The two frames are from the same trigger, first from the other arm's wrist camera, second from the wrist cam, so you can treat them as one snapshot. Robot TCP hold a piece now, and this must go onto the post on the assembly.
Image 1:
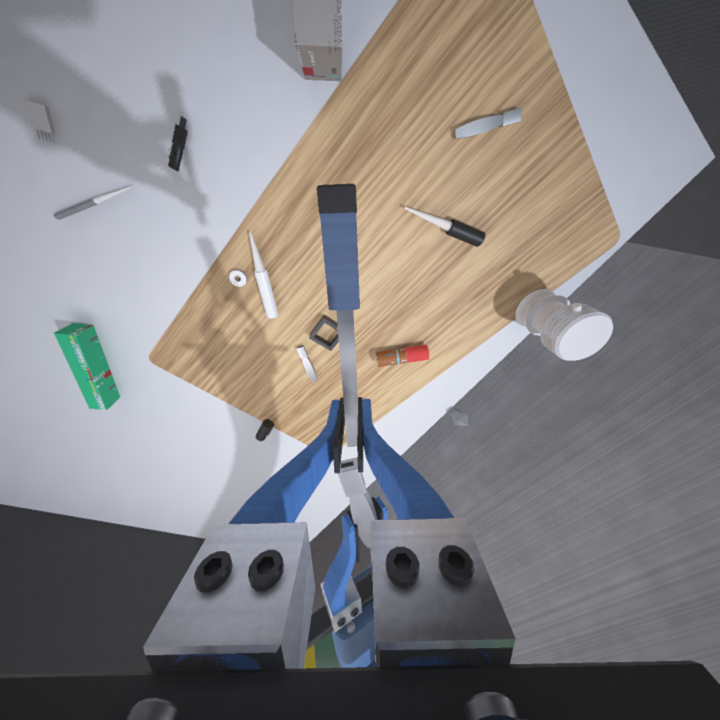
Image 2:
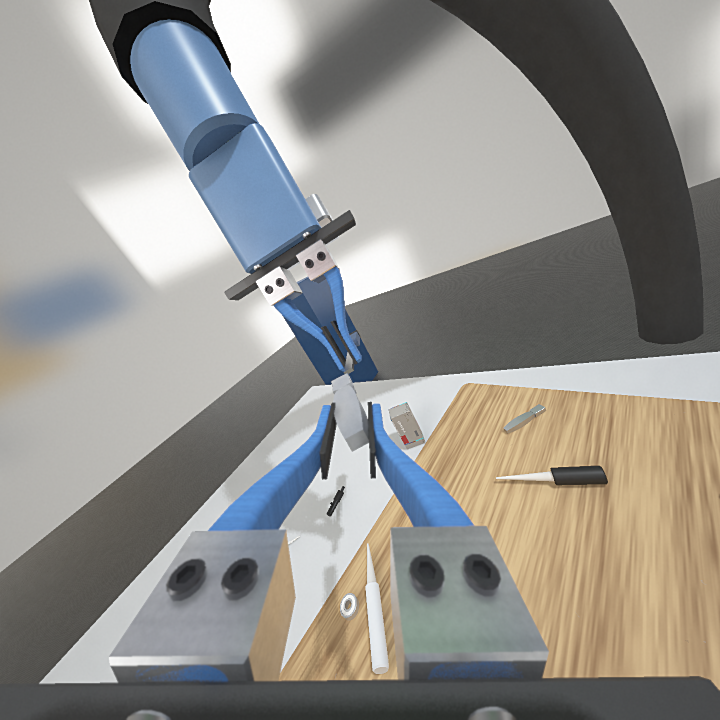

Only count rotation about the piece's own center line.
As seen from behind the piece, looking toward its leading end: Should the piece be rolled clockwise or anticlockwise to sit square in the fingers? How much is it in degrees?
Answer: clockwise, 24 deg

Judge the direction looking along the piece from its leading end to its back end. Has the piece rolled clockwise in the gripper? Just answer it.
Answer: yes

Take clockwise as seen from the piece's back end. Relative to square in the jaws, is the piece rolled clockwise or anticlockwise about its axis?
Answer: anticlockwise

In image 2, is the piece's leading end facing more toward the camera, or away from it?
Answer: away
